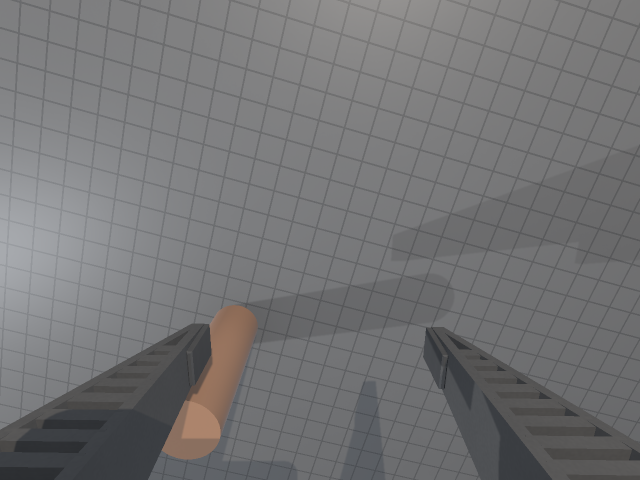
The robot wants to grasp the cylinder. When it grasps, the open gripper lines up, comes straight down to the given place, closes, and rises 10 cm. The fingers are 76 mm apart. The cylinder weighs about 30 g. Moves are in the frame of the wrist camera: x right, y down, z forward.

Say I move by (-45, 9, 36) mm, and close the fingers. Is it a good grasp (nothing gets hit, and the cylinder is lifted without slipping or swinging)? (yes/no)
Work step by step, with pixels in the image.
Open fingertips: (136, 335) and (302, 338)
Their height above the table: 28 mm
Way in: clear.
The fingers overlap it by 45 mm from their tips.
Width at the pads: 22 mm
Once gripped, the pads press on it about 20° from head-on.
Weight: about 30 g
Center of mass: (216, 366), 9 mm horizontally from the middle of where it's gripped
The pads can hold that.
Answer: yes

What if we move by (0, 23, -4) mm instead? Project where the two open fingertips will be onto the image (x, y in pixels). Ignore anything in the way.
(206, 408) and (427, 411)

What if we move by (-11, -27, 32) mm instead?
(209, 258) and (379, 261)

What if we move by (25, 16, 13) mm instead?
(285, 369) and (478, 371)

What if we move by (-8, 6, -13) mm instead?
(174, 367) and (412, 370)

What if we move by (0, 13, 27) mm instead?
(230, 352) and (405, 354)

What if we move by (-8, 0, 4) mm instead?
(191, 336) and (399, 339)

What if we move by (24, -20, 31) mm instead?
(286, 274) and (457, 277)
